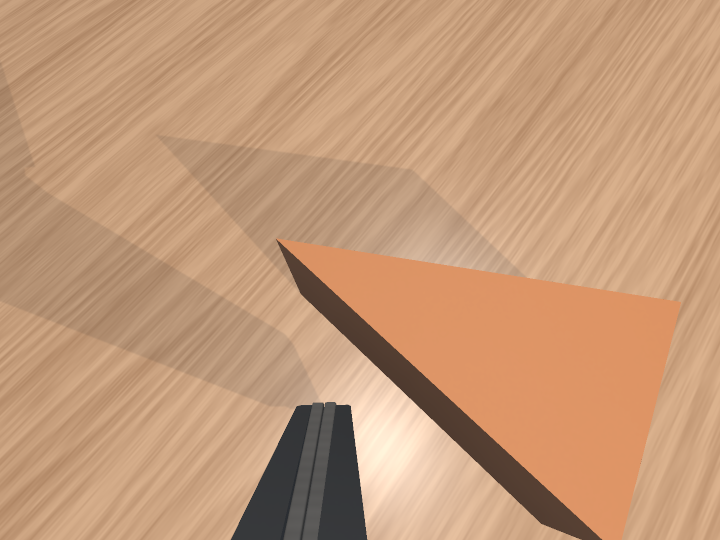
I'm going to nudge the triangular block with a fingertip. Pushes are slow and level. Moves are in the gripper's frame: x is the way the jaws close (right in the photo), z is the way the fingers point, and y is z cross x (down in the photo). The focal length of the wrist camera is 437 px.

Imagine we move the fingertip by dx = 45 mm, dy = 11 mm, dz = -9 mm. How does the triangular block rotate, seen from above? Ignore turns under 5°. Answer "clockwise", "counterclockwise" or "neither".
counterclockwise
